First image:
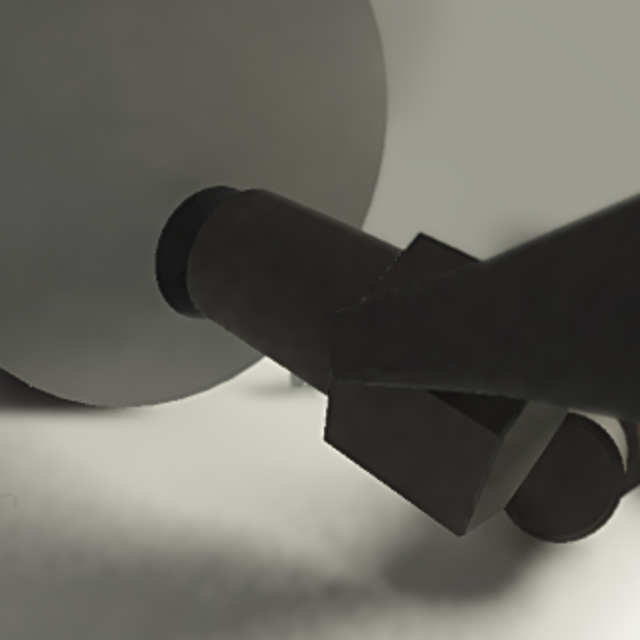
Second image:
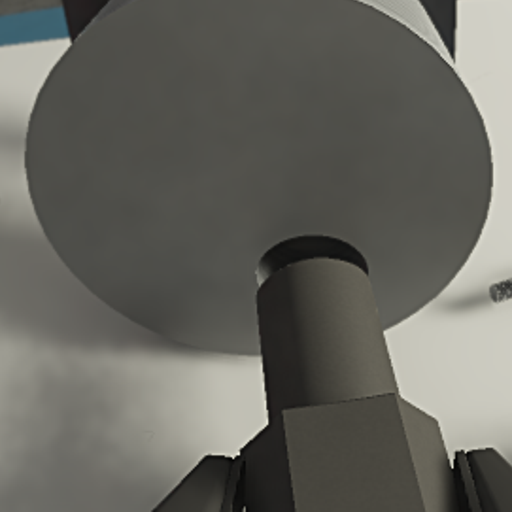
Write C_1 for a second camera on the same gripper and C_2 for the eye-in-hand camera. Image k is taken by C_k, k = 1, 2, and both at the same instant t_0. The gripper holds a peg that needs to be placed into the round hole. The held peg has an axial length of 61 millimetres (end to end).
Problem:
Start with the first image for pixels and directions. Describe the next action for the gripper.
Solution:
Tilt the peg's rear end 6° toward the top of the picture and 7° nearer to the camera, pivoting on its tip. Move the peg 2 mm toward the bottom of the picture. Then guide it straight in.
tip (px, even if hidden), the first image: [235, 252]
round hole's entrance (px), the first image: [214, 254]
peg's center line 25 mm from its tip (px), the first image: [340, 308]
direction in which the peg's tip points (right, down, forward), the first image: [-0.71, -0.50, 0.50]
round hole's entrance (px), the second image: [312, 275]
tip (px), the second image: [312, 288]
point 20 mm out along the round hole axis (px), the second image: [313, 342]
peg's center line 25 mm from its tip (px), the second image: [329, 384]
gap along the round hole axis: 6 mm
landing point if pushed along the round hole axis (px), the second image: [312, 270]
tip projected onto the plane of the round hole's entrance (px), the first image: [217, 245]
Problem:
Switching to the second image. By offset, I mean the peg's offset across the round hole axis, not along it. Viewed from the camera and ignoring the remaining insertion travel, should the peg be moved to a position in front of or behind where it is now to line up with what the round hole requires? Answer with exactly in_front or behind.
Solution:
behind
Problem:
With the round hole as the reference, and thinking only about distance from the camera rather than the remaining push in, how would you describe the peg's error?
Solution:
Closer to the camera than the target
